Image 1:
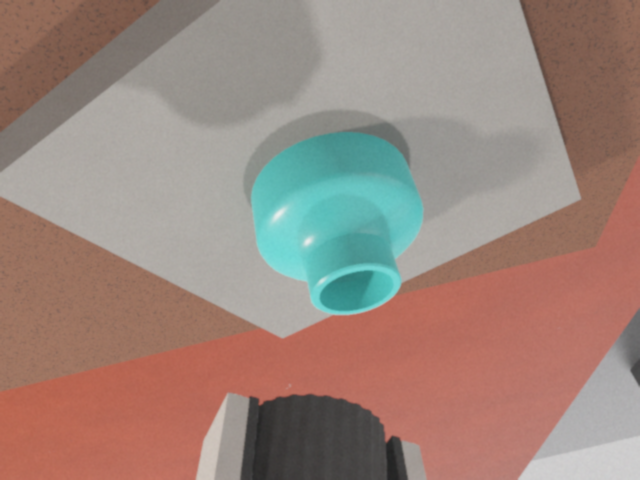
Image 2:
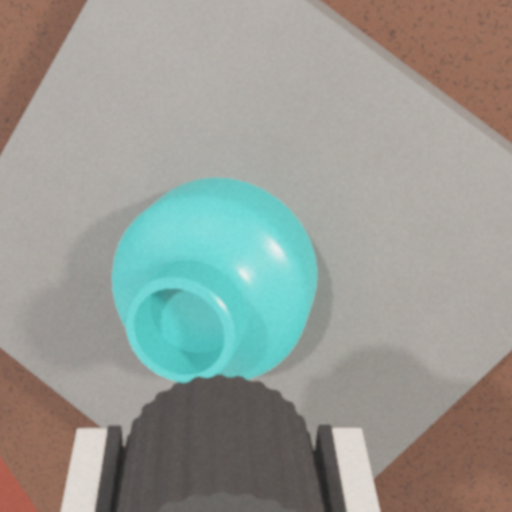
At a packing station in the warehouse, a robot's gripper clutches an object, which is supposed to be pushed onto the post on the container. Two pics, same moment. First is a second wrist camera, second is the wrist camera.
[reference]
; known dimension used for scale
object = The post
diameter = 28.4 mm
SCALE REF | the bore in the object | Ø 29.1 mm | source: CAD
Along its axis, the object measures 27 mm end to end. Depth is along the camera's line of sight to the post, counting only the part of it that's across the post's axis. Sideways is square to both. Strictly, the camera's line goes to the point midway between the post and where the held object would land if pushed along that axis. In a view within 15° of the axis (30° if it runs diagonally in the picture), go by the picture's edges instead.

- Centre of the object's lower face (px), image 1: (314,430)
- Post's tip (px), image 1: (356,291)
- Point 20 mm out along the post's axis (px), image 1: (372,351)
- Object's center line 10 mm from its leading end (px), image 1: (311,472)
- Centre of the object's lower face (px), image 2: (218,453)
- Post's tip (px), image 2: (178,332)
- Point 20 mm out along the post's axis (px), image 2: (148,375)
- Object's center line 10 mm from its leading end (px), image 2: (219,495)
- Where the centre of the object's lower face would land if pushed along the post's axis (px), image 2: (266,344)
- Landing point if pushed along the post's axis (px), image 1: (290,287)
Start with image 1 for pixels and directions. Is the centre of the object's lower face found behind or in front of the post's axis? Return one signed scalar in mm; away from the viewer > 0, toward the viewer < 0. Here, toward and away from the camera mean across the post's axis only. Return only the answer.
-11
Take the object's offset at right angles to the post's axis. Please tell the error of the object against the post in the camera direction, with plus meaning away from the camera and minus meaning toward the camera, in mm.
-11 mm
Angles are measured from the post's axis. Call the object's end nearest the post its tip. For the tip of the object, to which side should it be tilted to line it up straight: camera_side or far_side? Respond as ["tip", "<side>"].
["tip", "camera_side"]
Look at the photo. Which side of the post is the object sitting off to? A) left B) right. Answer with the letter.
A
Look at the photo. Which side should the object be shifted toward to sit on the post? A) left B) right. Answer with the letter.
B
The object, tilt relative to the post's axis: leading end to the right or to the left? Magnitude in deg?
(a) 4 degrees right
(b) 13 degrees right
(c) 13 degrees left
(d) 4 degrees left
b
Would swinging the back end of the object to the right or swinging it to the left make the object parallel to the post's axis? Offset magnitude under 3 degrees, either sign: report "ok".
Right
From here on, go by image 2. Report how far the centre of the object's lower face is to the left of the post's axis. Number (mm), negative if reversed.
-20
